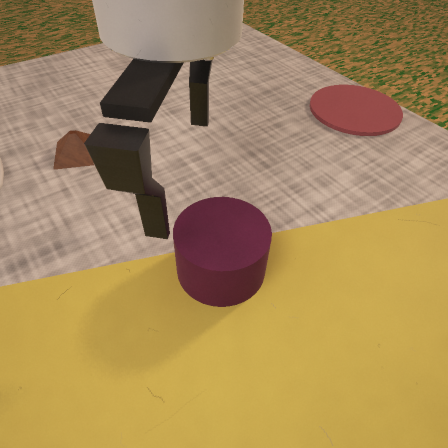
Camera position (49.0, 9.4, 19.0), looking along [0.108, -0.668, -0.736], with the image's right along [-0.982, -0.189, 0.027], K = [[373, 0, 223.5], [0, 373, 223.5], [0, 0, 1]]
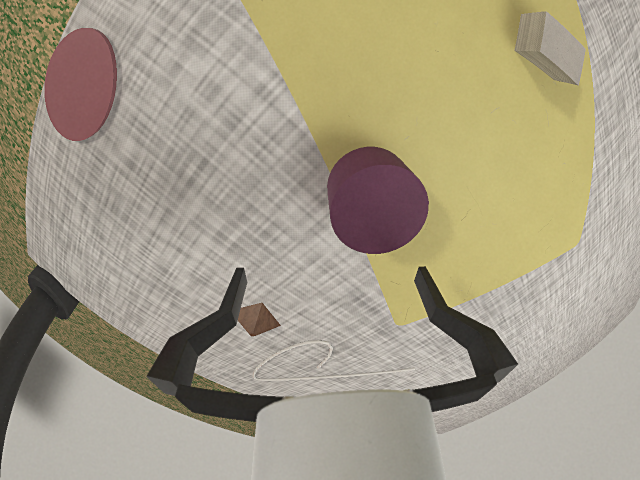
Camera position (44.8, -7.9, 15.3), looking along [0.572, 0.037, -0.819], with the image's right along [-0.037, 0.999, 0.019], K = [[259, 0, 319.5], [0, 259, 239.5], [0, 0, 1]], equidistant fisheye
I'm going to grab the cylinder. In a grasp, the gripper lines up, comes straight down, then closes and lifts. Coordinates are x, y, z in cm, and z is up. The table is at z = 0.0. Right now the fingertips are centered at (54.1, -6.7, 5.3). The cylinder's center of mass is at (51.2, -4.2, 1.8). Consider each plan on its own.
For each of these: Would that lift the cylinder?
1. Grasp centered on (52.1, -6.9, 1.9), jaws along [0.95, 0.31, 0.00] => No.
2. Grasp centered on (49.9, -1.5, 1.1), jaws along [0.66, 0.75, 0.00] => No.
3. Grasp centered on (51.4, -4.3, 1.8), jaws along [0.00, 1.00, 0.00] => Yes.
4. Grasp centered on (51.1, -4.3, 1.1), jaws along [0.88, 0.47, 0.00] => Yes.
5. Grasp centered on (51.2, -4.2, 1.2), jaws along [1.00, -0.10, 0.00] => Yes.
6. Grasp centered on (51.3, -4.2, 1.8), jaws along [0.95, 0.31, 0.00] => Yes.
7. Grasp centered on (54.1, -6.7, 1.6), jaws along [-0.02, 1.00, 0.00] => No.
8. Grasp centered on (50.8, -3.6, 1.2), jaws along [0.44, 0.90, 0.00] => Yes.
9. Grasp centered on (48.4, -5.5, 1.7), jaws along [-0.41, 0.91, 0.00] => No.
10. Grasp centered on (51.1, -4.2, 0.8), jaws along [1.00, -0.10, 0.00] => Yes.
